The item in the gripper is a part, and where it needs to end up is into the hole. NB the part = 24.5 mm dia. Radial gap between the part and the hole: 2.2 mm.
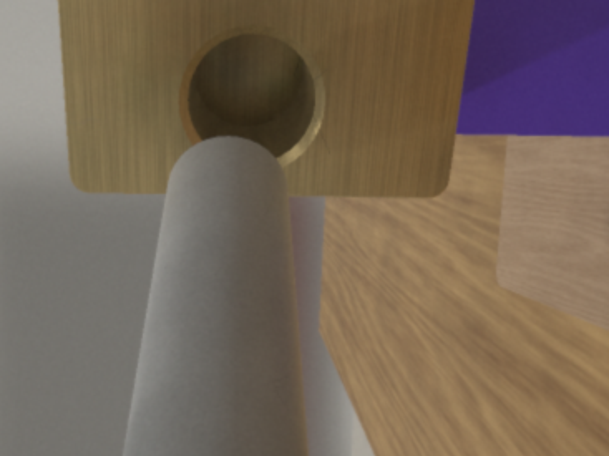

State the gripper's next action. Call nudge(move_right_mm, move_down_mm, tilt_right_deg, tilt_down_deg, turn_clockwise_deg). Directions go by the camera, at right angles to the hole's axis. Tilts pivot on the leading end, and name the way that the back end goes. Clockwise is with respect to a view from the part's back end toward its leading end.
nudge(5.3, -12.4, 1, -10, 0)
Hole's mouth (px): (251, 102)
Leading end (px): (227, 193)
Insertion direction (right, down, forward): [0.01, -0.47, 0.88]
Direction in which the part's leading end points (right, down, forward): [0.03, -0.61, 0.79]
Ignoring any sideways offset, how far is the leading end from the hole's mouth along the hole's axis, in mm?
Unclear from nearly end-on: roughly 23 to 44 mm. A side view would help.
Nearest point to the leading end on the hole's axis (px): (255, 132)
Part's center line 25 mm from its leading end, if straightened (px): (227, 235)
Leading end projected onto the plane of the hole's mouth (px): (227, 157)
